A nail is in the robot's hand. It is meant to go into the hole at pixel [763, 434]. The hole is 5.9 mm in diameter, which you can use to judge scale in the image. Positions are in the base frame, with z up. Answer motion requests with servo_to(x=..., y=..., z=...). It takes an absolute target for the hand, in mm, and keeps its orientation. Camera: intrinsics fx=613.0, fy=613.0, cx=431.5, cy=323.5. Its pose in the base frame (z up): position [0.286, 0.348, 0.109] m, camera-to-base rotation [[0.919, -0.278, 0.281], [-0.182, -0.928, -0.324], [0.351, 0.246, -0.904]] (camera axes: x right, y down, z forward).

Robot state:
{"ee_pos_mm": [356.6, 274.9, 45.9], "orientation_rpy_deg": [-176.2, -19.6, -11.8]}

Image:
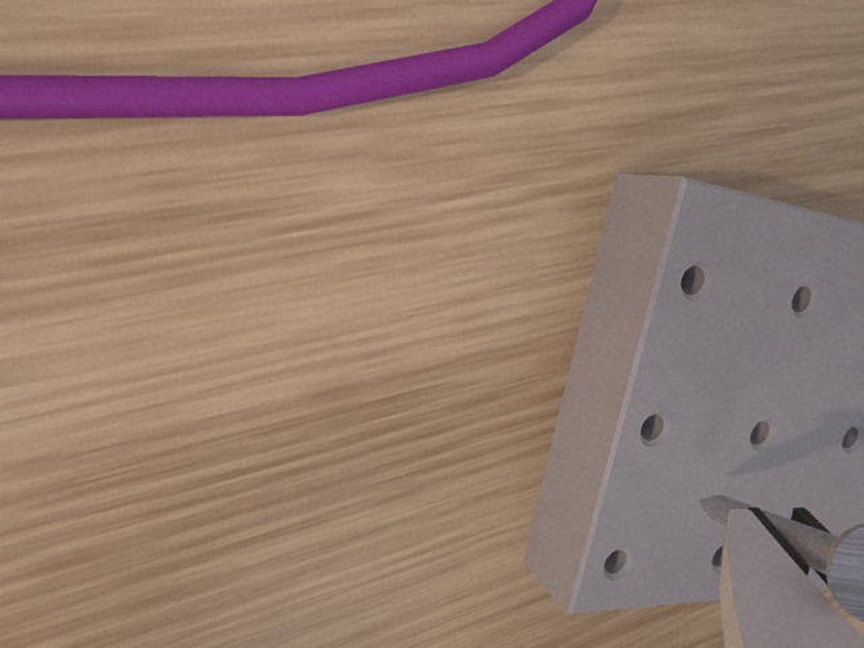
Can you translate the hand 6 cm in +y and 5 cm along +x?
servo_to(x=406.6, y=334.9, z=45.9)
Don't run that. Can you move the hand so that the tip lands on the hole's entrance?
servo_to(x=382.4, y=276.9, z=37.5)
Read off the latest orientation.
[-176.2, -19.6, -11.8]
